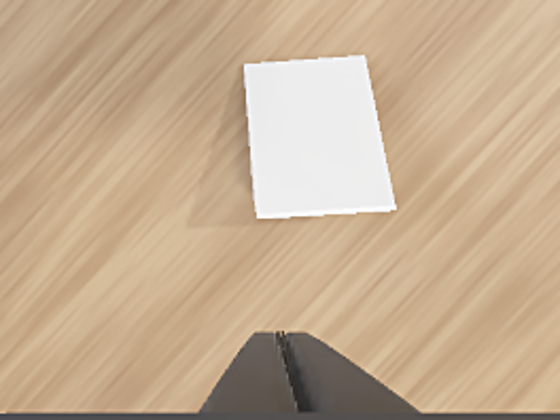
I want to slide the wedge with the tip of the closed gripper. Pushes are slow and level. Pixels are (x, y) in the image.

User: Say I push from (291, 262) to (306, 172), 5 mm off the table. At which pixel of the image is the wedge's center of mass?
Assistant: (313, 150)

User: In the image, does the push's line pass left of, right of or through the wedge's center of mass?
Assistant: Through it

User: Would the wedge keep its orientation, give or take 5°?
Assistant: Yes.
